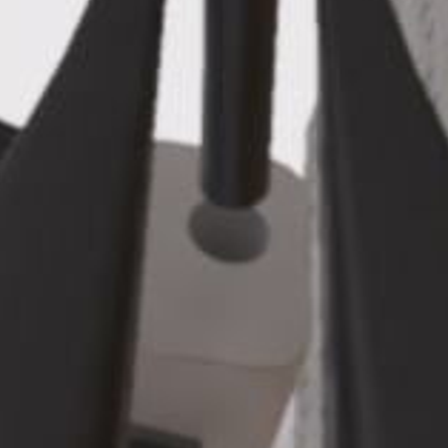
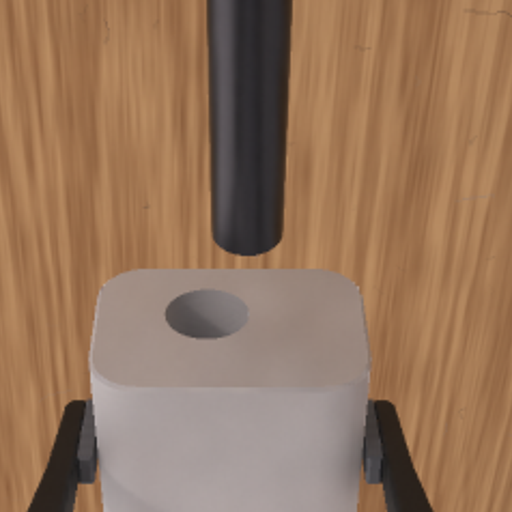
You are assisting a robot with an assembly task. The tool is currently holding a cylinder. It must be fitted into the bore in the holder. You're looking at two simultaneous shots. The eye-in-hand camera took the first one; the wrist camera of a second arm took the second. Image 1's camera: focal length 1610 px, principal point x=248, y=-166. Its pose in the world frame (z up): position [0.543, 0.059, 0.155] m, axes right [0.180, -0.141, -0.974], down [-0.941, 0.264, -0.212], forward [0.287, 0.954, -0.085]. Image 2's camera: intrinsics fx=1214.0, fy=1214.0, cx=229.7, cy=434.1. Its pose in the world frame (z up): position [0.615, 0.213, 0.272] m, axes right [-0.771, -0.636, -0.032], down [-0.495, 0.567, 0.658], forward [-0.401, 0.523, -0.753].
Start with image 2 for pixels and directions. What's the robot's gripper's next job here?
Swing the cylinder's back end 11 degrees farther from the camera, pivoting on its tip. Move the cylinder 5.8 mm left and 2.1 mm farther from the camera. Then slide it straight in.
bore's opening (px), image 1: x=229, y=229
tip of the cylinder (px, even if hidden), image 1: x=234, y=189
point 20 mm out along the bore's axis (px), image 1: x=259, y=133
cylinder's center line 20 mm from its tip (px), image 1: x=238, y=82
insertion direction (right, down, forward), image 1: [-0.21, 0.80, 0.55]
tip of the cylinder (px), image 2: x=247, y=237
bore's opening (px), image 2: x=207, y=313
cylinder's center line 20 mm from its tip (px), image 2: x=248, y=120
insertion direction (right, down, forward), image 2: [0.00, 0.75, 0.66]
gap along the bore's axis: 14.4 mm
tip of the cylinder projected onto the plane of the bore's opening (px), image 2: x=246, y=322
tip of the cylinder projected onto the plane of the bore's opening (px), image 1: x=213, y=258
